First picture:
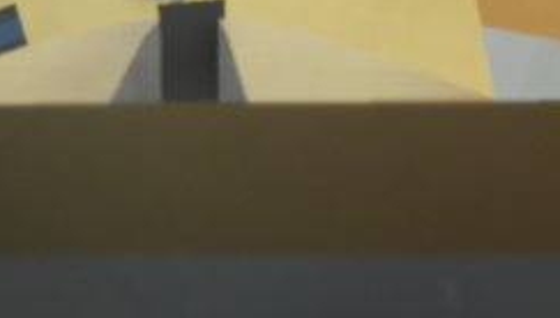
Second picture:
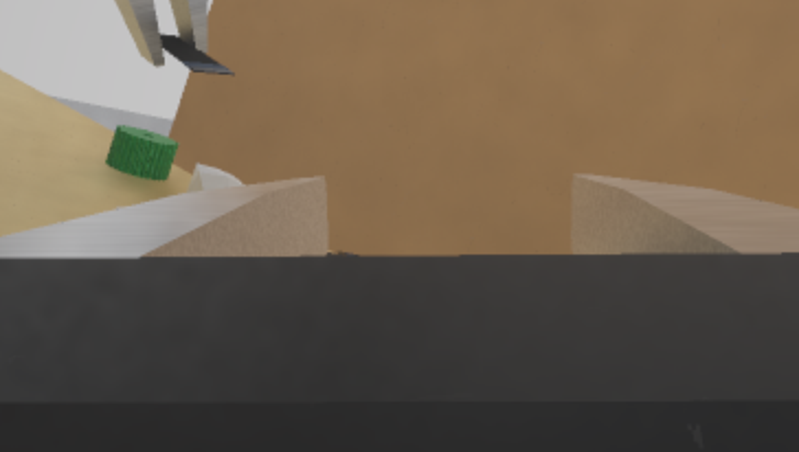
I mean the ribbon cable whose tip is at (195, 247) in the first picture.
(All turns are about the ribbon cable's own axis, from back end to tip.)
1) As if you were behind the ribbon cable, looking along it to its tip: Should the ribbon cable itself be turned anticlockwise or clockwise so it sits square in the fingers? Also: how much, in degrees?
clockwise, 20.2 degrees
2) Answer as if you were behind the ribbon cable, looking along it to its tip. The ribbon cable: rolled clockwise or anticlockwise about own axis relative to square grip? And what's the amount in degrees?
anticlockwise, 20.2 degrees
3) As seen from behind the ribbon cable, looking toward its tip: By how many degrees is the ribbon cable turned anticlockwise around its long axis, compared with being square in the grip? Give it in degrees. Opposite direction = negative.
20.2
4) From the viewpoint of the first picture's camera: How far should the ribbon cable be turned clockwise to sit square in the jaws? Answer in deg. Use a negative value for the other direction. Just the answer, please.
20.2
